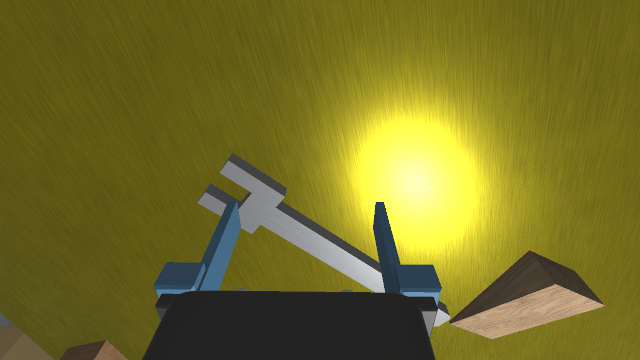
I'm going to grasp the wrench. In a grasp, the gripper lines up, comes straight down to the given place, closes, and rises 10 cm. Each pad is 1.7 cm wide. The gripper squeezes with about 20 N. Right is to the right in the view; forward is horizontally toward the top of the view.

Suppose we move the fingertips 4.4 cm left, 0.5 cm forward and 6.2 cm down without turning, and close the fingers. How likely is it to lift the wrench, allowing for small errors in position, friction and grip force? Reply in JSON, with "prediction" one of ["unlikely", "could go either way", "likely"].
{"prediction": "unlikely"}
